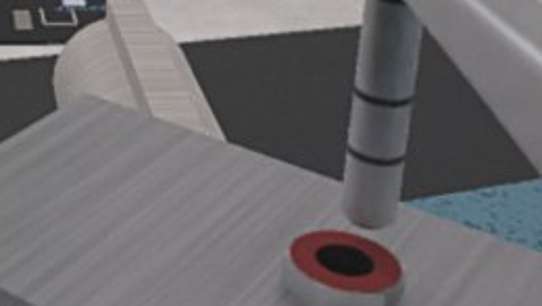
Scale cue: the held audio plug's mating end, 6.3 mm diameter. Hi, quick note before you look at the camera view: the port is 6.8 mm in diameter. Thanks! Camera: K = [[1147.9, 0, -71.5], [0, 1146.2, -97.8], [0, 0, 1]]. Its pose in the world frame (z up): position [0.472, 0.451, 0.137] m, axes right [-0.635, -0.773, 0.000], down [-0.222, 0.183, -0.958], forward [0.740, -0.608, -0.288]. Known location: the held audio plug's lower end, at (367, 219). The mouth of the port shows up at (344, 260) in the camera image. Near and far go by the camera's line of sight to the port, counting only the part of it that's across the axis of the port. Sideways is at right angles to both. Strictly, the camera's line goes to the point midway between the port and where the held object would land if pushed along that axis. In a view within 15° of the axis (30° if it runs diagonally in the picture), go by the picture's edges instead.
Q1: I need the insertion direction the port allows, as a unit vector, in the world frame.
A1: [0.00, 0.00, -1.00]
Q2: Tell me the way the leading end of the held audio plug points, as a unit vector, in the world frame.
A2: [0.00, 0.00, -1.00]
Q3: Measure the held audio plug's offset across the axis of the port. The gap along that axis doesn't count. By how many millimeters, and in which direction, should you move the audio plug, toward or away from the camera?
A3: 4 mm toward the camera
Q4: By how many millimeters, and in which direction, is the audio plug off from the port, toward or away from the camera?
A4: 4 mm away from the camera
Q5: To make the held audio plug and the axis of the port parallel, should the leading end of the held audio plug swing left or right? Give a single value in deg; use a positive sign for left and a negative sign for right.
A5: 0
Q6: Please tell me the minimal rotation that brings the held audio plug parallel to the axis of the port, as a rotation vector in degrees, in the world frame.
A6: [0, 0, 0]
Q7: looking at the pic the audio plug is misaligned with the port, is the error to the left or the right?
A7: to the right
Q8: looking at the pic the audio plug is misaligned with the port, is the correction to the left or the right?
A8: to the left
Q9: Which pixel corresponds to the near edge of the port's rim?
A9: (342, 276)
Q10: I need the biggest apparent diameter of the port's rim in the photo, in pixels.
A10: 61
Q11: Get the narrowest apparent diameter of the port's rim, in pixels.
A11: 31
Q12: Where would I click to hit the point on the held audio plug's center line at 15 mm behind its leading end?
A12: (381, 106)
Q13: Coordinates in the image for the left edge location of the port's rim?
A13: (315, 253)
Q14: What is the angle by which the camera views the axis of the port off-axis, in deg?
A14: 58
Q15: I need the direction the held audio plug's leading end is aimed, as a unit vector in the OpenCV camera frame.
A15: [0.00, 0.96, 0.29]
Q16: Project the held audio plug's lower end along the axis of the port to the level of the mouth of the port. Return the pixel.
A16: (364, 247)
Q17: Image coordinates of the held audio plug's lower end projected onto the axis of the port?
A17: (348, 232)
